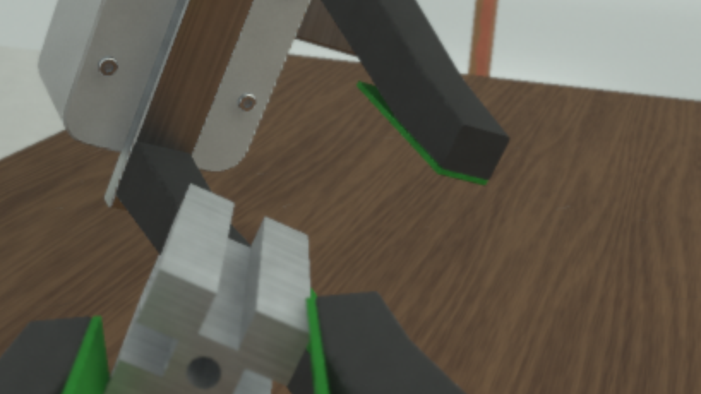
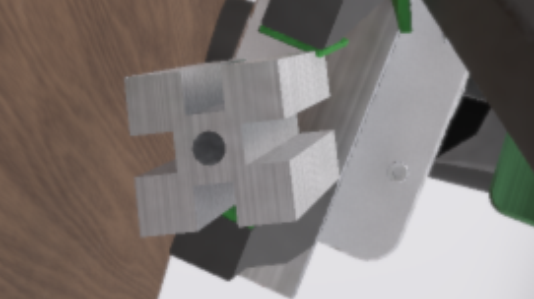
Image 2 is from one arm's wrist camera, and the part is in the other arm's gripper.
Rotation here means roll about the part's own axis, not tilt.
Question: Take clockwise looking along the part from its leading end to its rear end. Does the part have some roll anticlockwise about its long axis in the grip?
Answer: Yes
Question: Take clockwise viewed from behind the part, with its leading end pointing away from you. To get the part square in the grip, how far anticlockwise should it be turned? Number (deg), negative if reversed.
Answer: 29
